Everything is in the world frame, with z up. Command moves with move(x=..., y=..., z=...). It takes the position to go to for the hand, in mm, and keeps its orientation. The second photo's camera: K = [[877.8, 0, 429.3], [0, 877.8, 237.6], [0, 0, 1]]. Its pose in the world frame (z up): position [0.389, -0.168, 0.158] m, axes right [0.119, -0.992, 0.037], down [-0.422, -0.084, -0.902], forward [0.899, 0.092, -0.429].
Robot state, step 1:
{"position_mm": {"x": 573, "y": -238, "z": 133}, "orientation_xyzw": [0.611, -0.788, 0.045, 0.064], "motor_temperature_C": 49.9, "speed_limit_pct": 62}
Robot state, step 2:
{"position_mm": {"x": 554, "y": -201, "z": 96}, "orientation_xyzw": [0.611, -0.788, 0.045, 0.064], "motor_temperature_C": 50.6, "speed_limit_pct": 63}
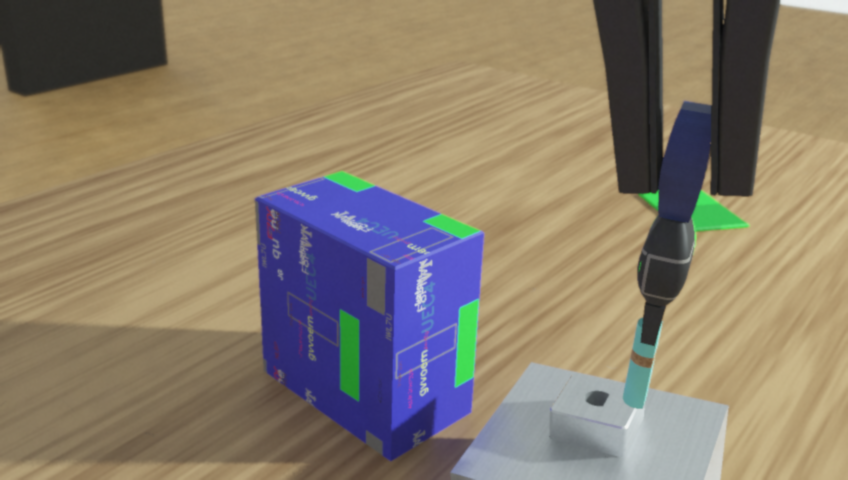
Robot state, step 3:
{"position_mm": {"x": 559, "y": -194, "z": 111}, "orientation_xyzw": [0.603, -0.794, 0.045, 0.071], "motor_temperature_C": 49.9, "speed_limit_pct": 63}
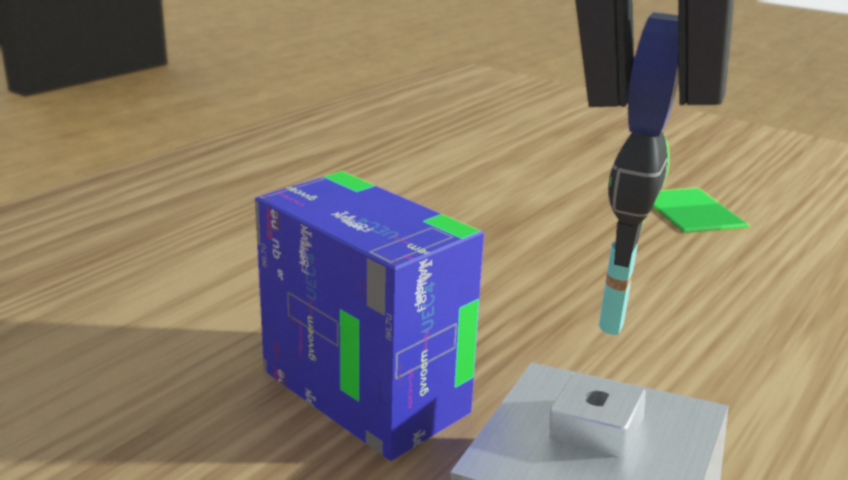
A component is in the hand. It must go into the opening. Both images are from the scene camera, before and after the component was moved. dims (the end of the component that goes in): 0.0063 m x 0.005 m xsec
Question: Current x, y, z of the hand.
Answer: {"x": 559, "y": -194, "z": 111}
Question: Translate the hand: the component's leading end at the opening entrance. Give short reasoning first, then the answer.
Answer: Now at {"x": 559, "y": -194, "z": 111}
Move by {"x": 6, "y": 0, "z": -23}
x: 559 + 6 = 565
y: -194 + 0 = -194
z: 111 - 23 = 88
So: move(x=565, y=-194, z=88)
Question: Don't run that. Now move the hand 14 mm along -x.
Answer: move(x=545, y=-194, z=111)
